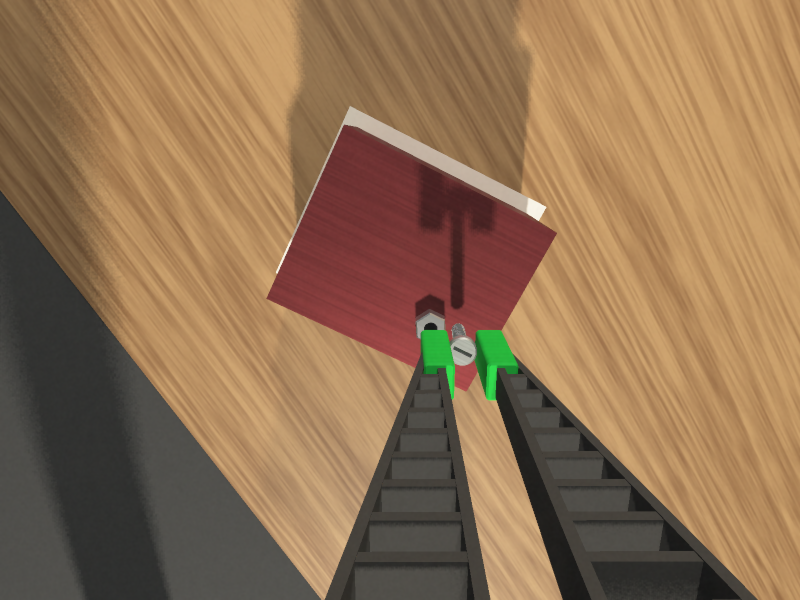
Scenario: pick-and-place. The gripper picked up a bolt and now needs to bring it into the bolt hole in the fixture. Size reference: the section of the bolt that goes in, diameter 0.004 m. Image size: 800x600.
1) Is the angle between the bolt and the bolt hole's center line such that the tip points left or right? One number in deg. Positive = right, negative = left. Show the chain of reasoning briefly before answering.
Tip at (458, 329)
20 mm back along its center line: (461, 347)
If it were straight, that would be at (464, 353)
The difference has a component of 1.6 px left
At about 3.74 px/mm, that's 1.6 / 3.74 = 0.4 mm
Its rear end leans asin(0.4 / 20) = 1° that way, so its tip points right
Answer: +1
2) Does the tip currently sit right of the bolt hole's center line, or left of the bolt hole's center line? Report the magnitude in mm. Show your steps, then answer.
Tip at (458, 329), bolt hole at (430, 329)
Gap along the axis ≈ 0.9 mm
Pushed straight in, it lands at (457, 328)
Its miss has a component of 26.7 px right
Scale that way ≈ 3.3 px/mm
Offset = 26.7 / 3.3 = 8.1 mm
Answer: 8.1 mm right
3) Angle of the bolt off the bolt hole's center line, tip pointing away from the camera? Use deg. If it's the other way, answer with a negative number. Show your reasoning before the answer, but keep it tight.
Tip at (458, 329)
20 mm back along its center line: (461, 347)
If it were straight, that would be at (464, 353)
The difference has a component of 6.6 px closer to the camera
At about 3.49 px/mm, that's 6.6 / 3.49 = 1.9 mm
Its rear end leans asin(1.9 / 20) = 5° that way, so its tip points farther from the camera
Answer: +5
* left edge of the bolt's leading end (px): (451, 330)
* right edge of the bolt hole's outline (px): (437, 327)
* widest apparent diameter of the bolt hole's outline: 14 px
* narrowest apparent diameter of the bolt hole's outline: 13 px
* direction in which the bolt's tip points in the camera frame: [0.05, -0.19, 0.98]
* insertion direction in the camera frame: [0.01, -0.27, 0.96]
